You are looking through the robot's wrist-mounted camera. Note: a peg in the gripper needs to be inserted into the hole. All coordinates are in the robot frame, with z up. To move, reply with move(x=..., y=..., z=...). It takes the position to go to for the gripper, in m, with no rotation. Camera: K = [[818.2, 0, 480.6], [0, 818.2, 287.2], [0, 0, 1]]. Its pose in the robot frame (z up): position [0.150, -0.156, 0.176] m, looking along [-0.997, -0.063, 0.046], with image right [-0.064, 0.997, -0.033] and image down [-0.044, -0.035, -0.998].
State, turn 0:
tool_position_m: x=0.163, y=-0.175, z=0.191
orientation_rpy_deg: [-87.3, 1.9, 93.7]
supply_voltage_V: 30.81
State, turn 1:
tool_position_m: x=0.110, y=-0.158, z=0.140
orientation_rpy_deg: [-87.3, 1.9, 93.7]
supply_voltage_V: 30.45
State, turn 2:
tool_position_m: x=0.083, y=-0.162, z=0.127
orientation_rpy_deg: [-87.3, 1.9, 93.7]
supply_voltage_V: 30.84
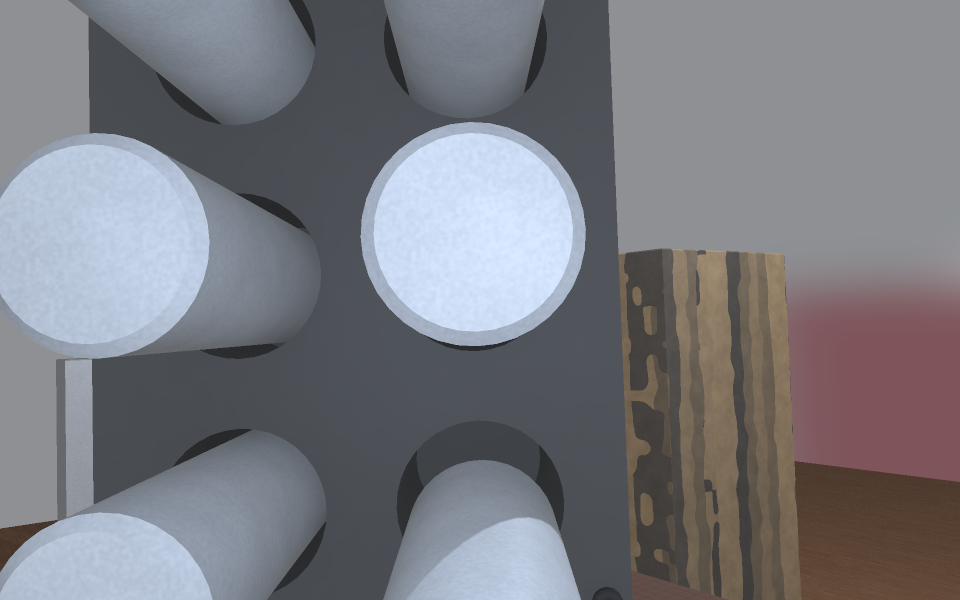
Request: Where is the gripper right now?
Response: x=0.083, y=-0.162, z=0.127
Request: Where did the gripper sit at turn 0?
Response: x=0.163, y=-0.175, z=0.191
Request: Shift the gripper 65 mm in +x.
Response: move(x=0.148, y=-0.162, z=0.127)
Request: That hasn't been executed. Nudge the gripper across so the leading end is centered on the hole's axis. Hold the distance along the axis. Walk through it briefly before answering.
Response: Now at x=0.083, y=-0.162, z=0.127
Move by x=0.000, y=0.000, z=0.004
x: 0.083 + 0.000 = 0.083
y: -0.162 + 0.000 = -0.162
z: 0.127 + 0.004 = 0.131
Answer: move(x=0.083, y=-0.162, z=0.131)
